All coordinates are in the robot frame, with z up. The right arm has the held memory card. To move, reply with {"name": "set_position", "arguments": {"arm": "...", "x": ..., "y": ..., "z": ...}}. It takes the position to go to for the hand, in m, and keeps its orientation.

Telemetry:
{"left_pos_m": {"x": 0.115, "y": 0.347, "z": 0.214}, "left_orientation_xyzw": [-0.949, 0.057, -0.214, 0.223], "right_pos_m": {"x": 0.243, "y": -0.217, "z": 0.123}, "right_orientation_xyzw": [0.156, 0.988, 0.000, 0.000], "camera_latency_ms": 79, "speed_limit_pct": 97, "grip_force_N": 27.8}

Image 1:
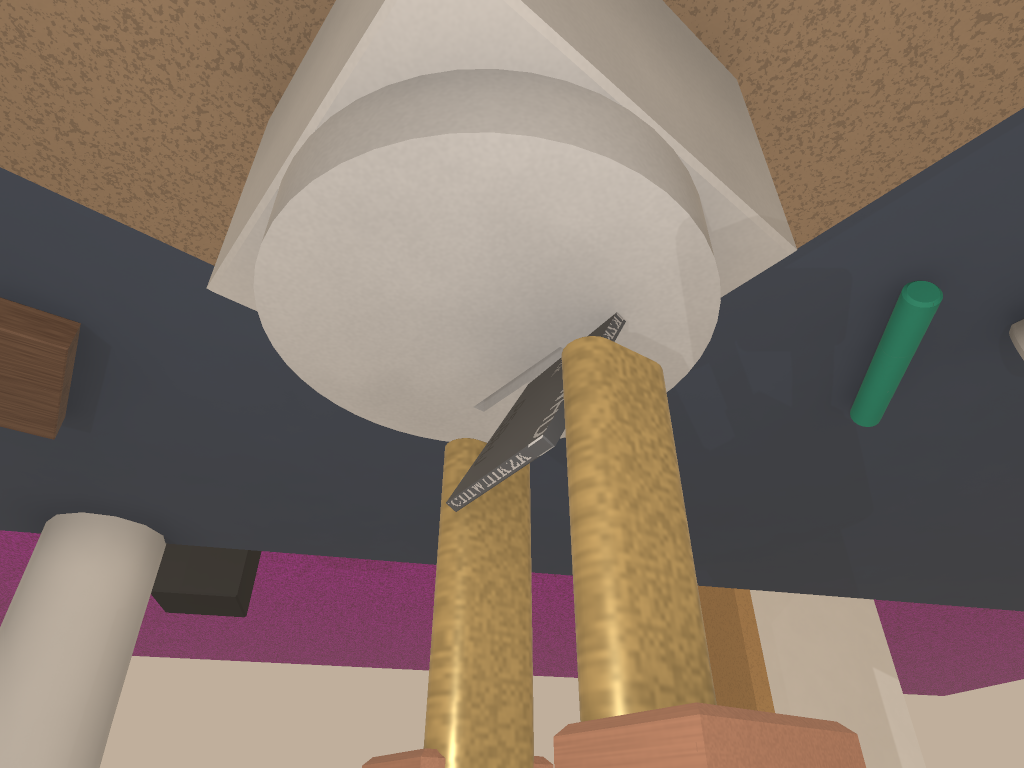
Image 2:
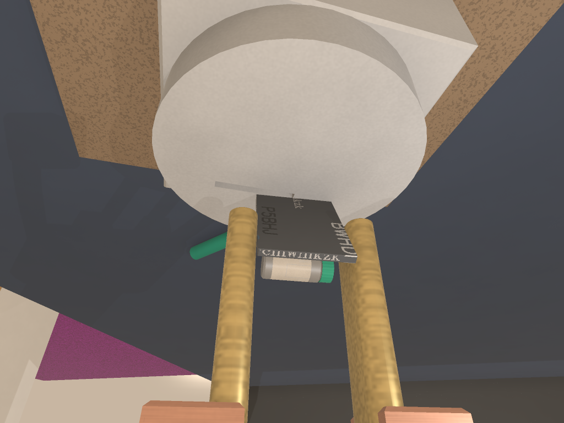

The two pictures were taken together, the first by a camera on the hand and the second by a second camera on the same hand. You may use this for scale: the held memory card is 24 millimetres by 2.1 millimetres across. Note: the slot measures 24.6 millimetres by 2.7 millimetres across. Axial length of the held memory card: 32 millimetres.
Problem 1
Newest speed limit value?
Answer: 97%
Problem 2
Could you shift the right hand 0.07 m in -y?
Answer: {"name": "set_position", "arguments": {"arm": "right", "x": 0.243, "y": -0.287, "z": 0.123}}
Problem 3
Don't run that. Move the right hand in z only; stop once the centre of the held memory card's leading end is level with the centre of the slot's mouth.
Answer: {"name": "set_position", "arguments": {"arm": "right", "x": 0.243, "y": -0.217, "z": 0.122}}
